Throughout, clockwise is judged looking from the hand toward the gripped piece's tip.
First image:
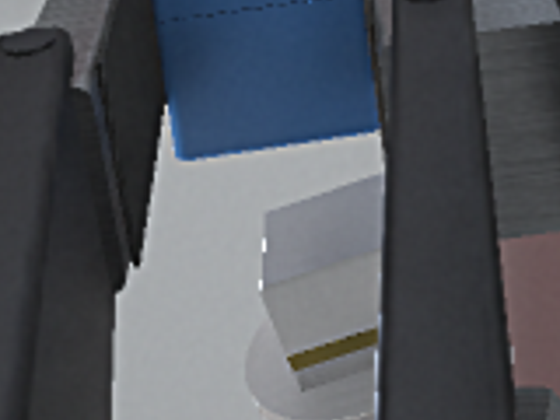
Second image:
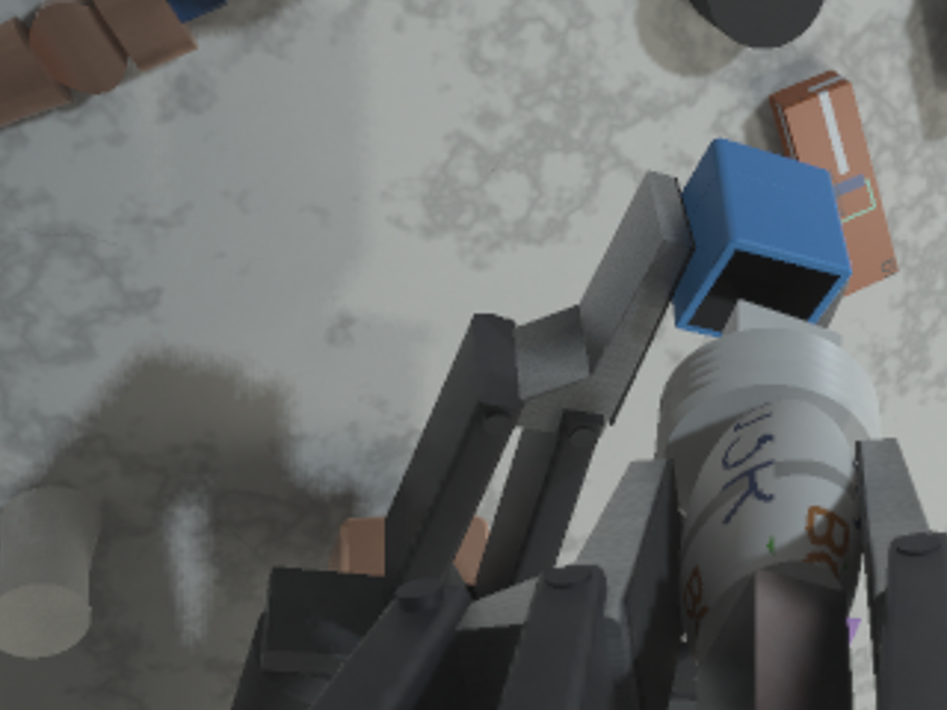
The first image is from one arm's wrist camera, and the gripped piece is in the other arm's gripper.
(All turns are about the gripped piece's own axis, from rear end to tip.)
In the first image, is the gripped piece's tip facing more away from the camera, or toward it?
Toward
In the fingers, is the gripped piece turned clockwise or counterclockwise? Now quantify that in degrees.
Clockwise, 28 degrees
